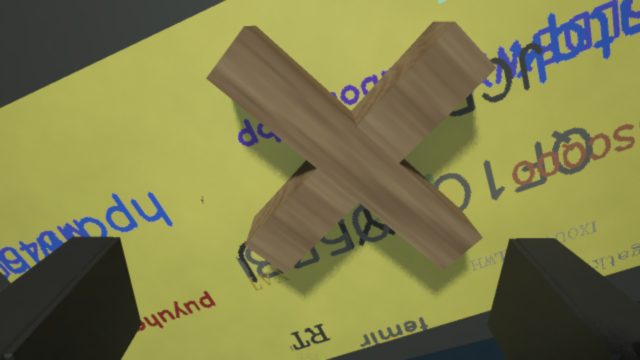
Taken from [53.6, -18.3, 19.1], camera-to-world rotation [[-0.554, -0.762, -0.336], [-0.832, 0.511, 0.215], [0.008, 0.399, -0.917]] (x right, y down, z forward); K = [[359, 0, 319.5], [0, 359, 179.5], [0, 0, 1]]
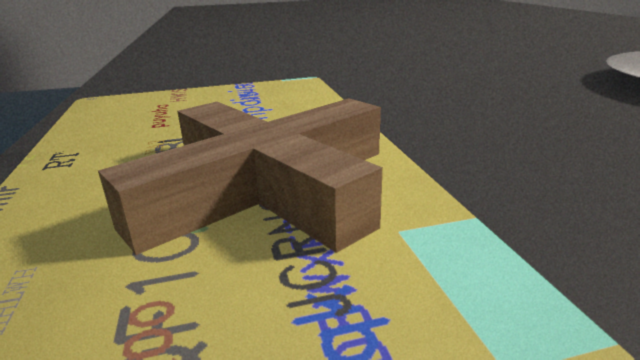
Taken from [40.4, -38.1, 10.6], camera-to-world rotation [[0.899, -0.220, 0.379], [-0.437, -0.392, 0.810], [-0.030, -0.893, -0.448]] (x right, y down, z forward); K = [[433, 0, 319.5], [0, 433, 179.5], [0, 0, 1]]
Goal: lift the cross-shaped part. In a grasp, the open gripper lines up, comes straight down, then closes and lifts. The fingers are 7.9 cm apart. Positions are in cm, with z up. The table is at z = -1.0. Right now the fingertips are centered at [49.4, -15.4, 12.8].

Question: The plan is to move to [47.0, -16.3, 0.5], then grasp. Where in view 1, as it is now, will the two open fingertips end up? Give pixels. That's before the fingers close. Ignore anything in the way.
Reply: [282, 154] and [426, 155]

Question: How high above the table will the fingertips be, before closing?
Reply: 1.5 cm

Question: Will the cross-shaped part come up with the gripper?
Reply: Yes.
